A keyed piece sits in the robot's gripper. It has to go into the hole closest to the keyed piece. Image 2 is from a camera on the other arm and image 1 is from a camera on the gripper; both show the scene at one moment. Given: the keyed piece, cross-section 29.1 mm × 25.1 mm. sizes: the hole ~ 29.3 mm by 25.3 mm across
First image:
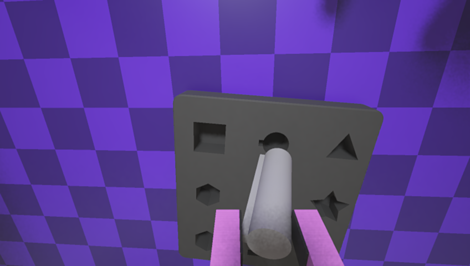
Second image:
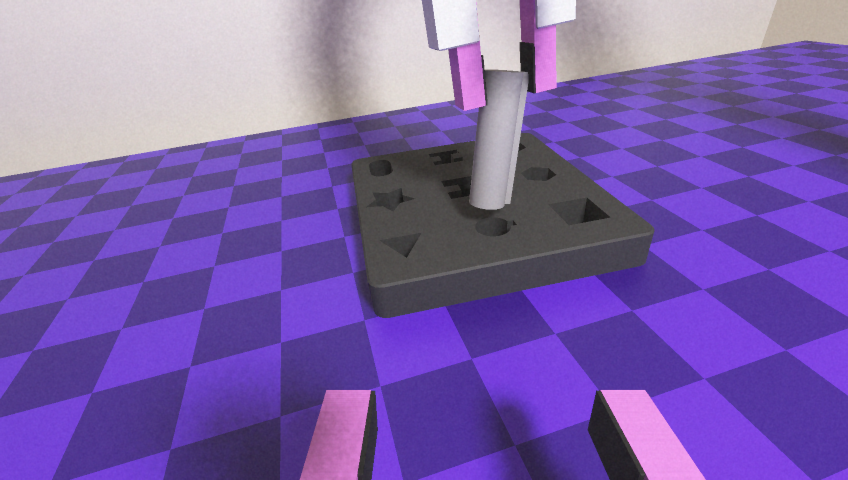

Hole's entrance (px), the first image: (275, 144)
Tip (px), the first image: (277, 159)
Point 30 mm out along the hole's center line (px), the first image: (279, 158)
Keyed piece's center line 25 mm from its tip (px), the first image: (275, 176)
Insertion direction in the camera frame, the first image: [0.07, -0.34, 0.94]
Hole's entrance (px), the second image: (492, 226)
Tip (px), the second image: (486, 203)
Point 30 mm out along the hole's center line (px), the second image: (493, 188)
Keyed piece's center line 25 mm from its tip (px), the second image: (490, 168)
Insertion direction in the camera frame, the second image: [0.08, 0.83, 0.56]
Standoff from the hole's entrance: 0.0144 m
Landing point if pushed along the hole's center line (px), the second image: (486, 220)
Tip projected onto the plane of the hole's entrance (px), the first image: (275, 153)
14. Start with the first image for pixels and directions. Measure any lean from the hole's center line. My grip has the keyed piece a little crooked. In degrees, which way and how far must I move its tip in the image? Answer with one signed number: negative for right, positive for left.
11°
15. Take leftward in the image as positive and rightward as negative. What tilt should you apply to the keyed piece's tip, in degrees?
11°
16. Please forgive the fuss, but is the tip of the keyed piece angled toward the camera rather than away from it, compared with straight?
Yes
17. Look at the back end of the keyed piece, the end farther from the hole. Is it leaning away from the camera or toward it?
Away
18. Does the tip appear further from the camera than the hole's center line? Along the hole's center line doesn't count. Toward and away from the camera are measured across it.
Yes
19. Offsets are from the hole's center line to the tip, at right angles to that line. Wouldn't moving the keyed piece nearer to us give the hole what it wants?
Yes
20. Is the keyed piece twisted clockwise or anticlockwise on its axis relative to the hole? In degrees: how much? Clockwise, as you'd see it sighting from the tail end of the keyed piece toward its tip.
1 degree anticlockwise
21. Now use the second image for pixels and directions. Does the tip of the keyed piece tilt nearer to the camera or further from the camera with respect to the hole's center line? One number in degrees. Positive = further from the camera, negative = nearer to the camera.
-9
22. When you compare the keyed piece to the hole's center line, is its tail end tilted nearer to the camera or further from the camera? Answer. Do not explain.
Further
